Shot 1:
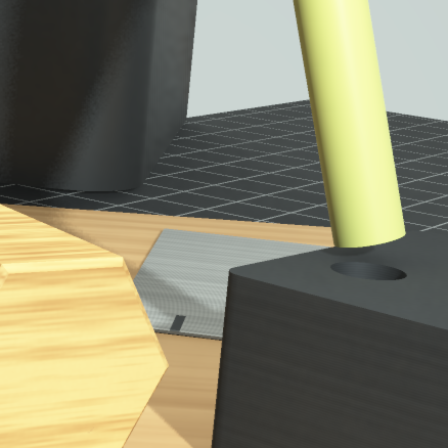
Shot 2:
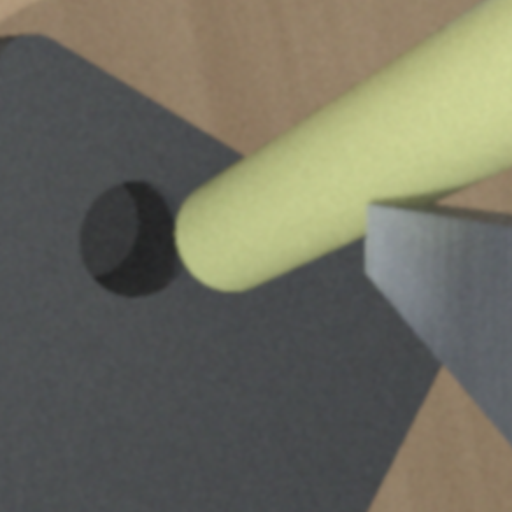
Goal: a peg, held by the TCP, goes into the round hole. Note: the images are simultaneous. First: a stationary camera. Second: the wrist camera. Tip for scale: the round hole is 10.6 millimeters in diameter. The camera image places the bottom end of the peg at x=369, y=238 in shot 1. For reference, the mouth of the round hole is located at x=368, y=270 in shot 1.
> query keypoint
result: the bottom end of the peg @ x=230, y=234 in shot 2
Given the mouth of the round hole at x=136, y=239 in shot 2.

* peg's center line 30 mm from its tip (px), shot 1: x=335, y=30
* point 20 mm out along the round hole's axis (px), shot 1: x=385, y=128
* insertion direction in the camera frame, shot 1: [-0.08, 0.97, 0.21]
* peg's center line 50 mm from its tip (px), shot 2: x=486, y=91
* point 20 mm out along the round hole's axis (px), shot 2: x=210, y=260
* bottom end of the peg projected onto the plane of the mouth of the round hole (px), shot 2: x=219, y=232
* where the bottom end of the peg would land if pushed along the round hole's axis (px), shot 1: x=367, y=258
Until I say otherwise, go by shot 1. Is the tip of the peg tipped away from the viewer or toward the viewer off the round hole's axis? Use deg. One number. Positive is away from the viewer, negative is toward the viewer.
0
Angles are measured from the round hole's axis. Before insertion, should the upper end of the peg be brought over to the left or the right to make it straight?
right
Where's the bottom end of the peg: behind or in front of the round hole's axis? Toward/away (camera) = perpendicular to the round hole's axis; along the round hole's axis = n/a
behind
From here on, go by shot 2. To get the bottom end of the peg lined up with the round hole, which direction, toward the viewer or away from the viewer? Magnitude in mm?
toward, 7.5 mm
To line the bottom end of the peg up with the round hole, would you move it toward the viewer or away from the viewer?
toward
